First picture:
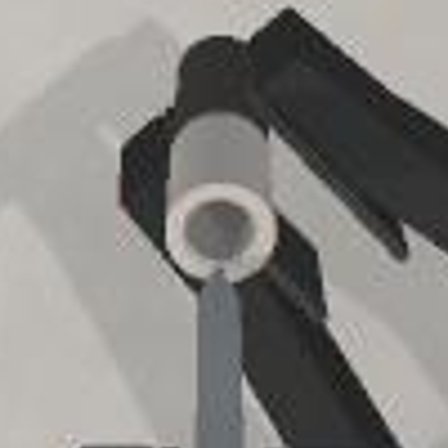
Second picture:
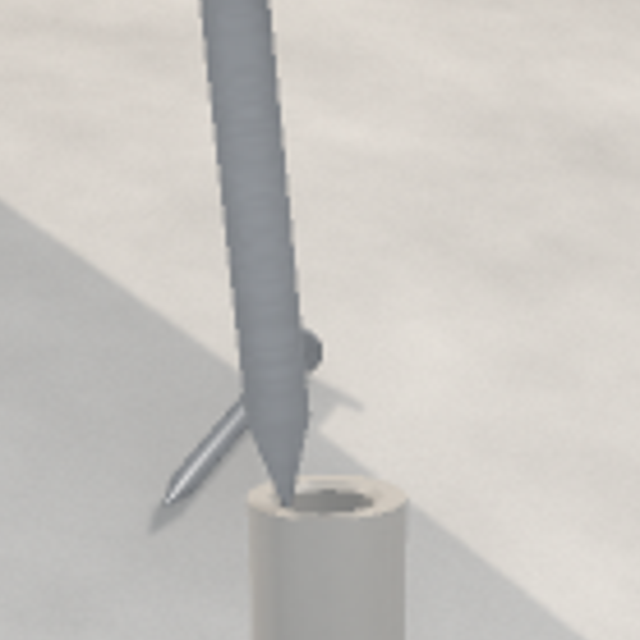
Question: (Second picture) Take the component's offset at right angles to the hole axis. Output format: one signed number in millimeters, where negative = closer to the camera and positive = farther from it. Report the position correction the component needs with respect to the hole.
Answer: 2.5
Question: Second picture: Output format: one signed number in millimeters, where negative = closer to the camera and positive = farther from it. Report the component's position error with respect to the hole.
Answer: -2.5
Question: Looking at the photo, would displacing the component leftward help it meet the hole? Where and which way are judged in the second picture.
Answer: No
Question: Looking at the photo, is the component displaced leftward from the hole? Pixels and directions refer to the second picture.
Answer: Yes
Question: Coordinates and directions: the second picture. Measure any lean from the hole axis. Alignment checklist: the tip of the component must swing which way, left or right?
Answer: left
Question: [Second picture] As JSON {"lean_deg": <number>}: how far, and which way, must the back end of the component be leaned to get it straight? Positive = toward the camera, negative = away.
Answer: {"lean_deg": -5}
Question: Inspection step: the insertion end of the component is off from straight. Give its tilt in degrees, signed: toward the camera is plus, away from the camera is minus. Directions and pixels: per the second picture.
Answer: -5°
